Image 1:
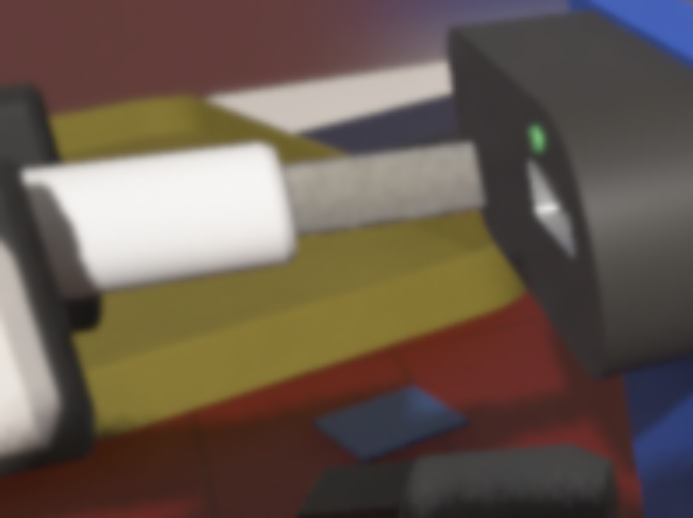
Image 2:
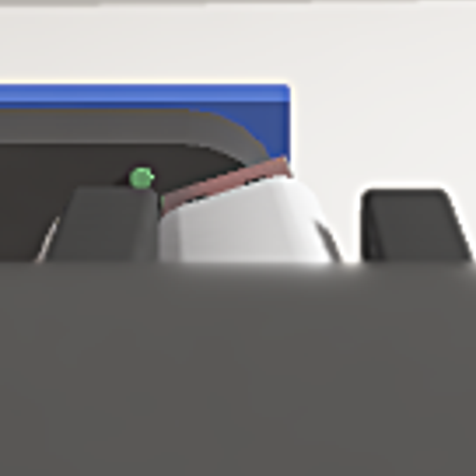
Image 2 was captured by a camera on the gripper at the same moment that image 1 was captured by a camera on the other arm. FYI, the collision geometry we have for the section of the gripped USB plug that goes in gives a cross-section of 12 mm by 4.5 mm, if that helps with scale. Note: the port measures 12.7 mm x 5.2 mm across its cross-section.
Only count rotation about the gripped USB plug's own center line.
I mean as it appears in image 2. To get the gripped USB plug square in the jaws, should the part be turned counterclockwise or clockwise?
Clockwise
